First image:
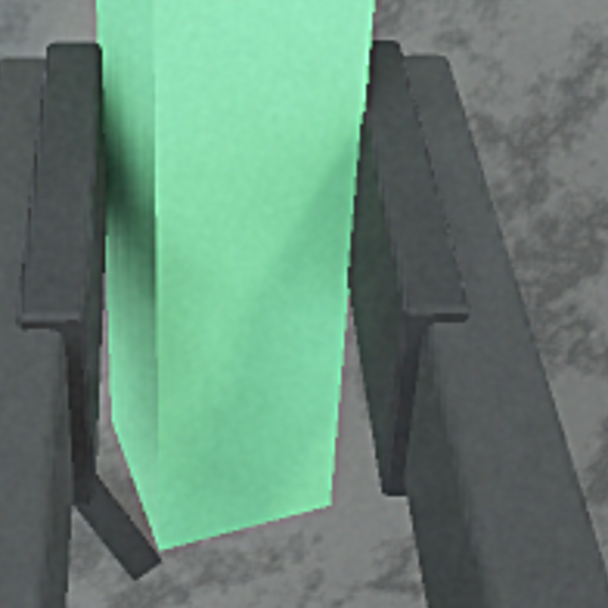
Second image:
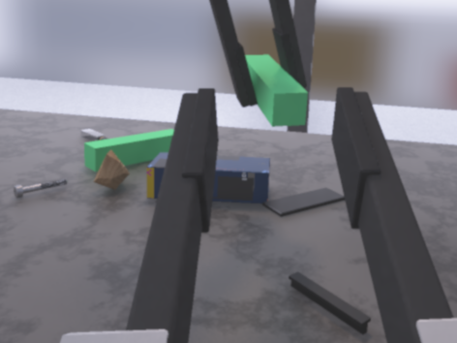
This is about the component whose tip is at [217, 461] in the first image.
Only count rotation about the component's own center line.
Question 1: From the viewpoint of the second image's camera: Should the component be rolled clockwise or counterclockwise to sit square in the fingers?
Counterclockwise
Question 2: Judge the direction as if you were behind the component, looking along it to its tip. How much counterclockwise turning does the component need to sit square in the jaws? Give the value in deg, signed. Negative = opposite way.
-16.3
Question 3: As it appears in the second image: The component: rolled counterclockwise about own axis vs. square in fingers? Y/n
No
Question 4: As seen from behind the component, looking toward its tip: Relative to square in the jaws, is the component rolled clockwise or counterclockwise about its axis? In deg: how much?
16.3° counterclockwise
